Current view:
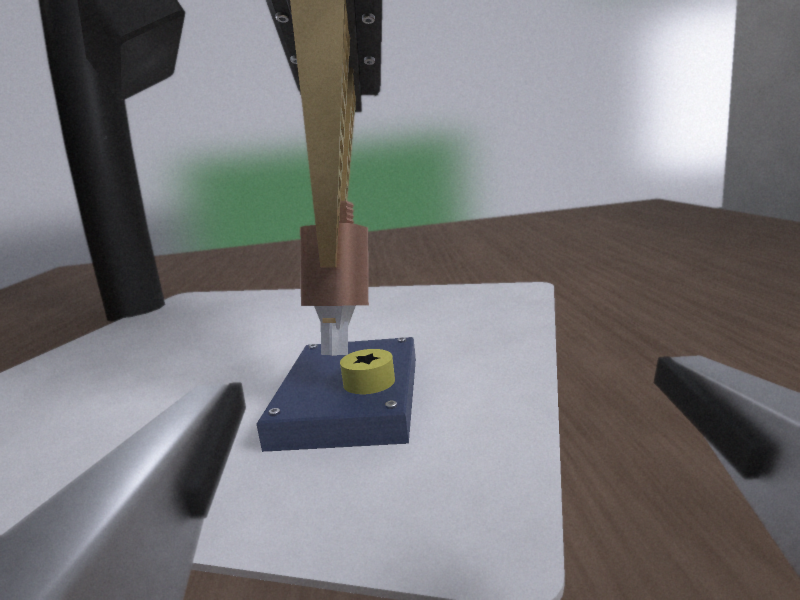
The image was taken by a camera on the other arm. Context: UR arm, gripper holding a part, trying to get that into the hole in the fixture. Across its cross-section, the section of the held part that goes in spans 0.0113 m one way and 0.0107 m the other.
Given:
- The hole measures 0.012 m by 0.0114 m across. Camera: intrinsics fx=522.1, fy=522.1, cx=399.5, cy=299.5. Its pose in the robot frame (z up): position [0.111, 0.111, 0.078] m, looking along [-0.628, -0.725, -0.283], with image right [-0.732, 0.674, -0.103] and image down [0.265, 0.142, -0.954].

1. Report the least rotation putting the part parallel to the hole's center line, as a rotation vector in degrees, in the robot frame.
[-9, 15, 0]
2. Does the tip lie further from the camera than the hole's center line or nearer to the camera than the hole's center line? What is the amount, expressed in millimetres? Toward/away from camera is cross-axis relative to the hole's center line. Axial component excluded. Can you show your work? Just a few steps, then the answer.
Tip at (335,354), hole at (366,359)
Gap along the axis ≈ 3.1 mm
Pushed straight in, it lands at (336,361)
Its miss has a component of 1.9 px further from the camera
Scale that way ≈ 0.93 px/mm
Offset = 1.9 / 0.93 = 2.0 mm
Answer: 2.0 mm further
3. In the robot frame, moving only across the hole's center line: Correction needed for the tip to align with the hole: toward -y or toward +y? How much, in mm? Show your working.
Move to the right ≈ 12.0 mm, along [-0.82, 0.57, 0.00]
Move further from the camera ≈ -2.1 mm, along [-0.57, -0.82, 0.00]
y: 12.0 × 0.57 + -2.1 × -0.82 = 8.6 mm
Answer: 8.6 mm +y
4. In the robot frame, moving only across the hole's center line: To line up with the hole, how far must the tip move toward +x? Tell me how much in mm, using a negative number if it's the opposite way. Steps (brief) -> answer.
Move to the right ≈ 12.0 mm, along [-0.82, 0.57, 0.00]
Move further from the camera ≈ -2.1 mm, along [-0.57, -0.82, 0.00]
x: 12.0 × -0.82 + -2.1 × -0.57 = -8.6 mm
Answer: -8.6
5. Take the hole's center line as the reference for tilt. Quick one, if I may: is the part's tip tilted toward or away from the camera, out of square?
Toward
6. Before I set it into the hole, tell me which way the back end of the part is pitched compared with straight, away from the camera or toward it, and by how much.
Away from the camera by 16°
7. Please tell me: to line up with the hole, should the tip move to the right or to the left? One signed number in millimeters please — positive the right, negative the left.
+12.0
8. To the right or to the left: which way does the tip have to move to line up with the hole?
right
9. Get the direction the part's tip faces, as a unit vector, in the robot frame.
[0.26, 0.16, -0.95]
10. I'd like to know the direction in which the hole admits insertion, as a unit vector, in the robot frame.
[0.00, 0.00, -1.00]
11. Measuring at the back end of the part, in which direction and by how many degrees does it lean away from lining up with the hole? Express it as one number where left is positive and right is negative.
-7°
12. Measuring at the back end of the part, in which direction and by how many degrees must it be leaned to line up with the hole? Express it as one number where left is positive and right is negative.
+7°
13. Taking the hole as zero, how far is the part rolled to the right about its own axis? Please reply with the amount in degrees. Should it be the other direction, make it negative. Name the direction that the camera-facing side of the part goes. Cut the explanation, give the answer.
-20
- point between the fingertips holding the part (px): (331,269)
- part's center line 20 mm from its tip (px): (335,305)
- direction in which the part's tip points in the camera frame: [0.01, 1.00, -0.01]
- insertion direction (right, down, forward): [0.10, 0.95, 0.28]
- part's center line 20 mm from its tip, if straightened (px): (328,307)
